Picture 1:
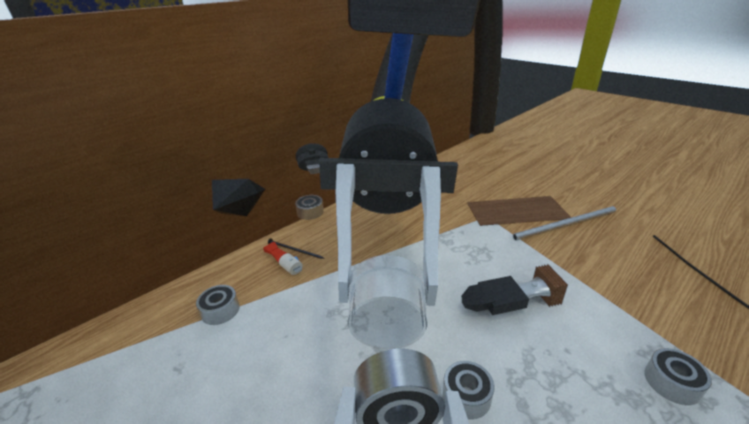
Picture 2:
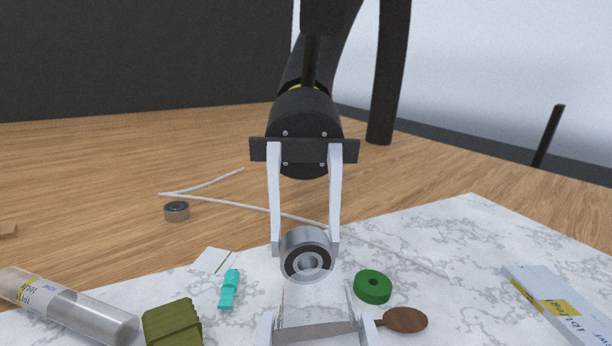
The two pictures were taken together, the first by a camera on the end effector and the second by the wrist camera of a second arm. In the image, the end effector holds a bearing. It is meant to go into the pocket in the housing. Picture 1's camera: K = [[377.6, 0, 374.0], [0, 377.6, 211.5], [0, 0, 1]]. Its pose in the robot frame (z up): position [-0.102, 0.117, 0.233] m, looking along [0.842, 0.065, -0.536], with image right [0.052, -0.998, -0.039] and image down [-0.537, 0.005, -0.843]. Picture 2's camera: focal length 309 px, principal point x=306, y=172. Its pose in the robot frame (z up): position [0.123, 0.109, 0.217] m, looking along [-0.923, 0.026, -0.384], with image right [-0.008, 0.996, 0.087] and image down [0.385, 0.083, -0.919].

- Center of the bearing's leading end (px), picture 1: x=394, y=376
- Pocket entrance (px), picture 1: x=387, y=324
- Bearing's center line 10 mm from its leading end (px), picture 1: x=398, y=401
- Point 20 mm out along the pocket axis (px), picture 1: x=387, y=366
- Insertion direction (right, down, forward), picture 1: [0.03, -0.56, 0.83]
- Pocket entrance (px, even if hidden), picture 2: x=314, y=297
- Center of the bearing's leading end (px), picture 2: x=308, y=263
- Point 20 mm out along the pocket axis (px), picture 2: x=313, y=269
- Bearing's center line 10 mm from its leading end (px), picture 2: x=305, y=252
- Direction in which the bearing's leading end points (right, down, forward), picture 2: [0.14, 0.43, -0.89]
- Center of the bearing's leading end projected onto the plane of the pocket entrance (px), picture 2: x=309, y=296
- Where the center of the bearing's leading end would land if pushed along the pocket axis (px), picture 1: x=393, y=324
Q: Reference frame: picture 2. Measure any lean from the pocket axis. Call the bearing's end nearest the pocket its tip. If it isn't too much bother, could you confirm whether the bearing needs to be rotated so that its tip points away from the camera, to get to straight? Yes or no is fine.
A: No
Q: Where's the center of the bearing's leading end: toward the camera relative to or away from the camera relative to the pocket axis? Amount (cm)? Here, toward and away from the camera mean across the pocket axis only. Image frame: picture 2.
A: Toward, 0.05 cm
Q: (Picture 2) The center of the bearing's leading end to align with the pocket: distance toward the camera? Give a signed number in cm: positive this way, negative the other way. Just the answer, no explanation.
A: -0.05
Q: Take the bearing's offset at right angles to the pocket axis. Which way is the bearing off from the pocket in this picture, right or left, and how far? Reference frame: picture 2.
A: Left, 2.8 mm
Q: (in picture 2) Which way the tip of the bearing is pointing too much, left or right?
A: It points too much to the right.
